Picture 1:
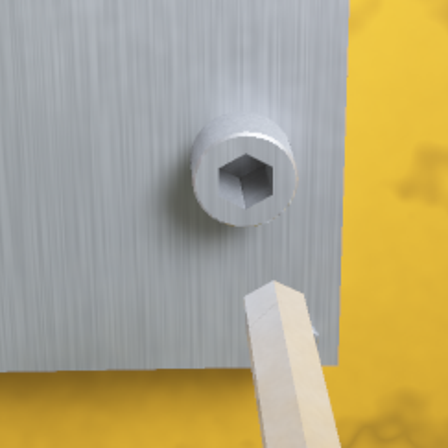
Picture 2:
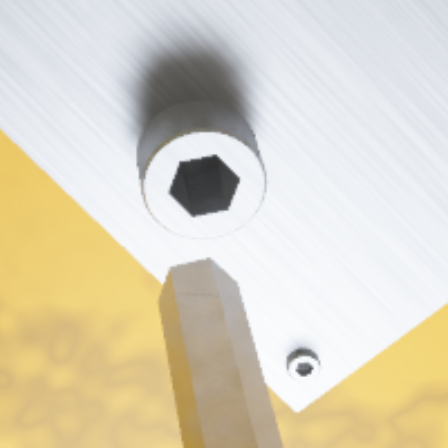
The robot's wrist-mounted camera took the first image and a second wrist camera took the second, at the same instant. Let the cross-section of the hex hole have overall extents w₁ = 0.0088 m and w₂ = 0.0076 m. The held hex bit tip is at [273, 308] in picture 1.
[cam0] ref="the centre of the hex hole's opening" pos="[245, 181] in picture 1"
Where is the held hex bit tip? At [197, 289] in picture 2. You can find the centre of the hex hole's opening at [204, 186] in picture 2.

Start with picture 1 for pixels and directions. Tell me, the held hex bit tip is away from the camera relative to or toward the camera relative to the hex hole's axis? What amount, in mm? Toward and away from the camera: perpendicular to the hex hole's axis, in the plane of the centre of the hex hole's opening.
4.4 mm away
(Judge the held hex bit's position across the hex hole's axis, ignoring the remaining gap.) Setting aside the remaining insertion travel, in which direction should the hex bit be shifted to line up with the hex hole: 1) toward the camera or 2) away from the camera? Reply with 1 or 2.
1
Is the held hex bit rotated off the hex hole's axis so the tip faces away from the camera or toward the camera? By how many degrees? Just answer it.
1° away
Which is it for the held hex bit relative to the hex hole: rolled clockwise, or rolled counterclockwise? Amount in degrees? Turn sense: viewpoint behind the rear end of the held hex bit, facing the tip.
2° counterclockwise
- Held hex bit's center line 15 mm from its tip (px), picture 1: [288, 385]
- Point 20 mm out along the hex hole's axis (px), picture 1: [261, 255]
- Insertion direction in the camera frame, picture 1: [0.02, -0.31, 0.95]
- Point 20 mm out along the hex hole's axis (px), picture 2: [226, 282]
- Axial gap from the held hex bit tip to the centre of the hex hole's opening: 24.9 mm
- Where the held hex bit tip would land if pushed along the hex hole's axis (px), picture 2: [173, 167]
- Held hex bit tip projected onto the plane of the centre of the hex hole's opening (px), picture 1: [252, 208]
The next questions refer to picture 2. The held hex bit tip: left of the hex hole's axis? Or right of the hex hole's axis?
Left
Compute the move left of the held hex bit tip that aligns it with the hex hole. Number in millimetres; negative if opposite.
-3.1
